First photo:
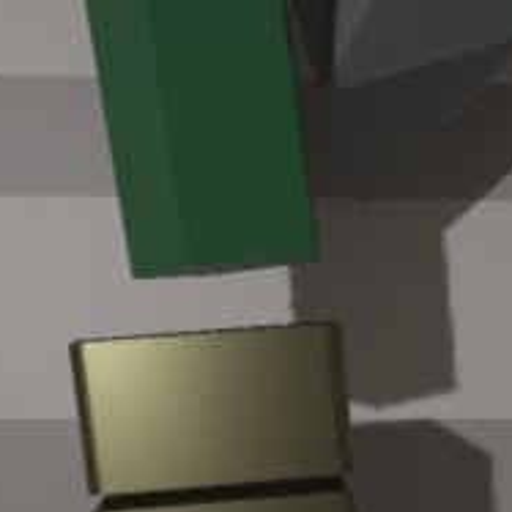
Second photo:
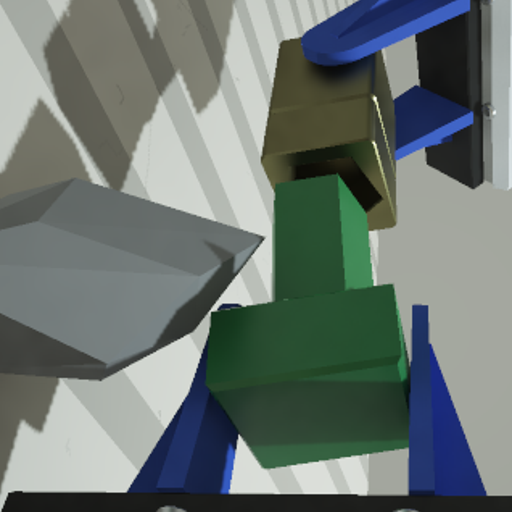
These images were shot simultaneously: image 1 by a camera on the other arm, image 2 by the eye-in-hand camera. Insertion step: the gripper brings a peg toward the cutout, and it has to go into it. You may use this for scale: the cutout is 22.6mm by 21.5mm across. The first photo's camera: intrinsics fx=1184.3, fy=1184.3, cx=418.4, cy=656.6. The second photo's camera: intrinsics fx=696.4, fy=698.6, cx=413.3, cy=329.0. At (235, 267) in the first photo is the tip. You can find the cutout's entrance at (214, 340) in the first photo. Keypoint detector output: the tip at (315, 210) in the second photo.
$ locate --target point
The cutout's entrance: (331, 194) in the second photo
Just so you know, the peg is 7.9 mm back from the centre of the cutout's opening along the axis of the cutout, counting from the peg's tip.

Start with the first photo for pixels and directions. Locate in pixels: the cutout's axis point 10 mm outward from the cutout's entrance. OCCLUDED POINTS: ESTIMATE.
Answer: (204, 246)
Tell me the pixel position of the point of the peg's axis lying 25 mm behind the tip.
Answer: (198, 23)
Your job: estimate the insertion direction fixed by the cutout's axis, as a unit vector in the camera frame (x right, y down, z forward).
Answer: [0.08, 0.98, 0.19]
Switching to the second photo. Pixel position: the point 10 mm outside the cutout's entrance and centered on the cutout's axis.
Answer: (329, 224)
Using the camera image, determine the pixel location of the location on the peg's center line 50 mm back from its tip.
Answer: (323, 400)
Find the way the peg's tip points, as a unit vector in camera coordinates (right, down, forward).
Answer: [-0.11, -0.80, 0.59]
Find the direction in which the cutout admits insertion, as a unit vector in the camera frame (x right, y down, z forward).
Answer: [-0.03, -0.79, 0.61]
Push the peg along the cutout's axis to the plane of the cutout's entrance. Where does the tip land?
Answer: (317, 186)
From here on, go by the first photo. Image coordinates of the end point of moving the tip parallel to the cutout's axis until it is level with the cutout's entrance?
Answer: (242, 339)
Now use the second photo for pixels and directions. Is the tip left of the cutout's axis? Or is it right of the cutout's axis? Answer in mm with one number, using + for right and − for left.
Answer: -3.4
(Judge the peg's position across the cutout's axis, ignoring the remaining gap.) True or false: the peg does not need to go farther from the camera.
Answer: False
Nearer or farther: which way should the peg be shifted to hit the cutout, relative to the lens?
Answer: Farther
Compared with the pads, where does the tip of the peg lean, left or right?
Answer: Left
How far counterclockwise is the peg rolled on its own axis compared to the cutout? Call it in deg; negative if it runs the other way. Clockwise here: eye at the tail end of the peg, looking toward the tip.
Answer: -4
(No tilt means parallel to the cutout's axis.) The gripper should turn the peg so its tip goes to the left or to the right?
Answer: So the tip goes to the right.
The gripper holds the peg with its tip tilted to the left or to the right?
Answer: The tip is tilted to the left.
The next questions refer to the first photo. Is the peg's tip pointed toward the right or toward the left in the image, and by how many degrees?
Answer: Toward the right, 2°
